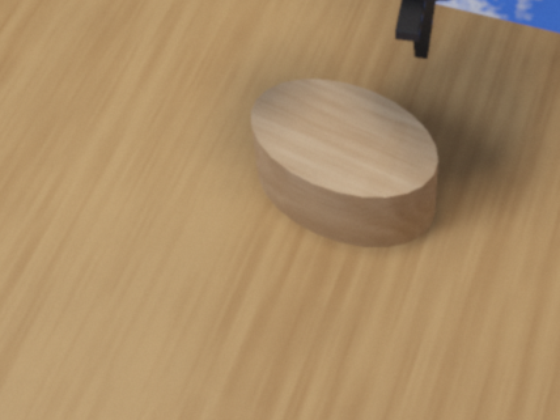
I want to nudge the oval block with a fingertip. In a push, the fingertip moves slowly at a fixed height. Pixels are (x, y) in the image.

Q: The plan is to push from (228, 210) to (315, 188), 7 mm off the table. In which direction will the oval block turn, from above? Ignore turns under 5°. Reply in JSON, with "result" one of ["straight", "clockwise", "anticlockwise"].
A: {"result": "straight"}

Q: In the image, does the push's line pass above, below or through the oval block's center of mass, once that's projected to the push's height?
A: Through it

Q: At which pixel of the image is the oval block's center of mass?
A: (344, 162)

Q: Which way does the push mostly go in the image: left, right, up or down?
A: right
